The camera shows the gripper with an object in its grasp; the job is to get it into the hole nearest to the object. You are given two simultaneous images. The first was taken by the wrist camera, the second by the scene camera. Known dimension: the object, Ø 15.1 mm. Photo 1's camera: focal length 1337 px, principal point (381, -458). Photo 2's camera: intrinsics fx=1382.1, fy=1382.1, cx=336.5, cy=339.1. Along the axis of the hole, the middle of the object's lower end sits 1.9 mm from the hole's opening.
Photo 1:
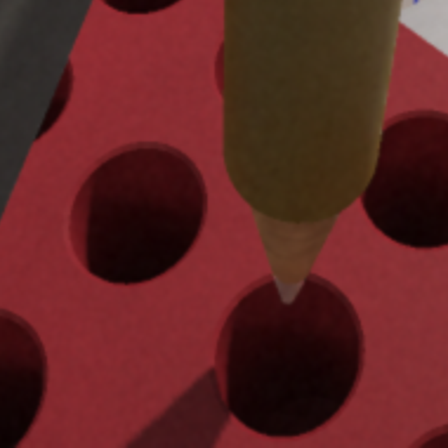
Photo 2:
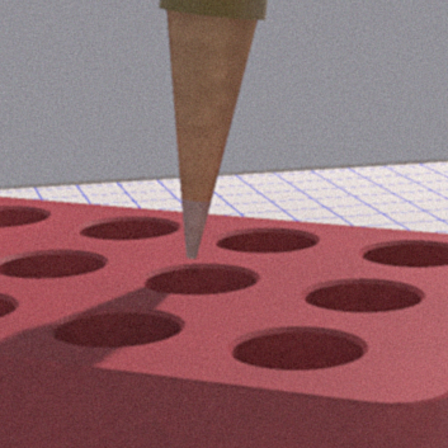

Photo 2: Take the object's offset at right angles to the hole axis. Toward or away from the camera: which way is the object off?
Away from the camera

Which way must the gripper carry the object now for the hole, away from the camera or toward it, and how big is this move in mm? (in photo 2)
Toward the camera, 5 mm.

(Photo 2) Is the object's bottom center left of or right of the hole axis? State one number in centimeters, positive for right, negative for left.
-0.1

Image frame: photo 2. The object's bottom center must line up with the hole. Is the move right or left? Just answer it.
right

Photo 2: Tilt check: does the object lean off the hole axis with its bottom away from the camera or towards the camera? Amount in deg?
1° towards

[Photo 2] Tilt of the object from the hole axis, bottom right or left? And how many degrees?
7° left
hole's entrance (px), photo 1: (286, 352)
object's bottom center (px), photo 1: (288, 296)
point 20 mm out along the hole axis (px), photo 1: (270, 274)
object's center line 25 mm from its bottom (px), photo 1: (296, 193)
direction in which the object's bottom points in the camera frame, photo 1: [-0.08, 0.77, 0.63]
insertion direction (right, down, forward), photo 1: [0.04, 0.78, 0.63]
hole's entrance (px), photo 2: (200, 278)
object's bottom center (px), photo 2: (191, 257)
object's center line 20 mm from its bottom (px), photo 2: (203, 122)
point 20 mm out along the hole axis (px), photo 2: (196, 141)
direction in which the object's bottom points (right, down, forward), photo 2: [-0.11, 0.96, 0.27]
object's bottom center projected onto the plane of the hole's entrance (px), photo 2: (191, 269)
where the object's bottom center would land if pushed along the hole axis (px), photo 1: (289, 303)
